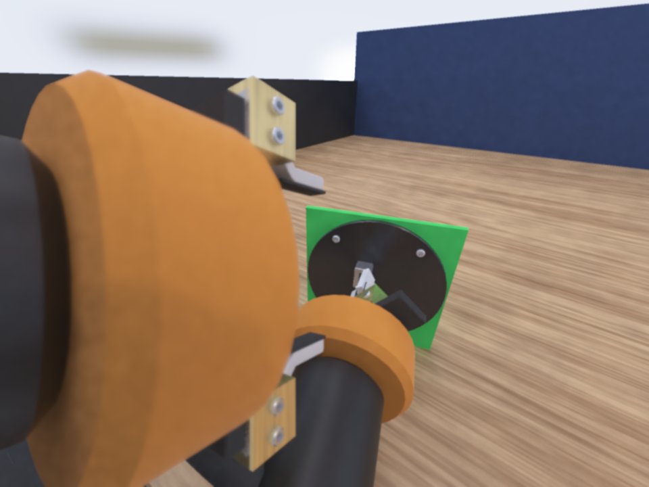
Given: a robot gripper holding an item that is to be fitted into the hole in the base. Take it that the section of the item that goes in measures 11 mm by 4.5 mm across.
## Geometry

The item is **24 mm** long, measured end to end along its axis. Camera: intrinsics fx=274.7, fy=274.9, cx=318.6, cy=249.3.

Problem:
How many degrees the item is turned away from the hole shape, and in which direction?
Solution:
31° counterclockwise

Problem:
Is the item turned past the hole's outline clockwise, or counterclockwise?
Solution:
counterclockwise

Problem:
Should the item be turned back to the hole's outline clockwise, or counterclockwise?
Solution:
clockwise

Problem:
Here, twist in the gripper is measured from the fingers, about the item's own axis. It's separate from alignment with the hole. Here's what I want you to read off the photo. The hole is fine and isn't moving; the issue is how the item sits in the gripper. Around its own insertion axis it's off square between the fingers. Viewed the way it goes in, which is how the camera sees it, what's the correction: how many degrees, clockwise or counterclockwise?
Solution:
17 degrees counterclockwise

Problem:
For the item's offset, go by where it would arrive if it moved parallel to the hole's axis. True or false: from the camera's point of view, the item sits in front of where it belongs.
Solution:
True

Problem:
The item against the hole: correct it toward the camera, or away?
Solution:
away

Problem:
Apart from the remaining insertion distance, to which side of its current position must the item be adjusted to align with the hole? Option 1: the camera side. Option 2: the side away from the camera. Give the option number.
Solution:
2

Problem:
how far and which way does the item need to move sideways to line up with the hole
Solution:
4.3 mm left

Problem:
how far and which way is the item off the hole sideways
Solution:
4.3 mm right

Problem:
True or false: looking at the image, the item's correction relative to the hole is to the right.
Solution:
False
